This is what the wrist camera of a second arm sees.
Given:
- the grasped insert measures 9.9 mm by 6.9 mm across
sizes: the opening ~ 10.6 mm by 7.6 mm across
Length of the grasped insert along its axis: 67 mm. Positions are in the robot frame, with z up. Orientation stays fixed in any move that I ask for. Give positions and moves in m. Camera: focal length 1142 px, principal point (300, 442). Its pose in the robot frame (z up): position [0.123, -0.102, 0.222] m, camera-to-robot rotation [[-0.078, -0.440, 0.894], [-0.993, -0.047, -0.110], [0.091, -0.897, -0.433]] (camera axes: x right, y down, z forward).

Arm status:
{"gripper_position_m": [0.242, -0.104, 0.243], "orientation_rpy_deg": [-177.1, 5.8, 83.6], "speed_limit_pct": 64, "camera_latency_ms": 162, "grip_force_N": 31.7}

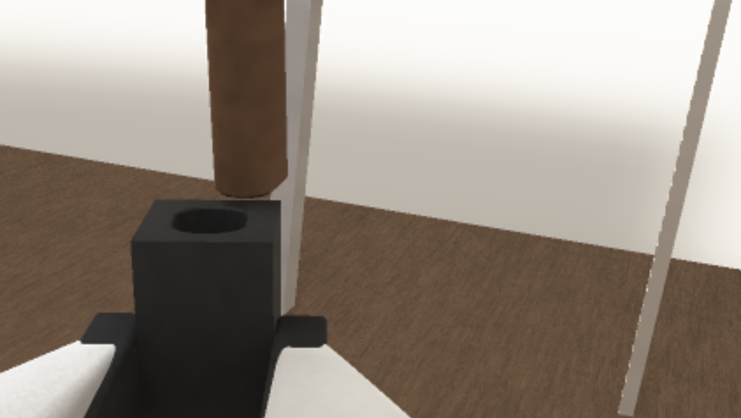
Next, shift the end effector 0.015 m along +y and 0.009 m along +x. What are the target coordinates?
[0.251, -0.089, 0.243]
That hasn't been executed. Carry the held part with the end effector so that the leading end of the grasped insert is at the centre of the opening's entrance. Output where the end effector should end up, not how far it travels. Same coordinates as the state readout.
[0.232, -0.099, 0.241]
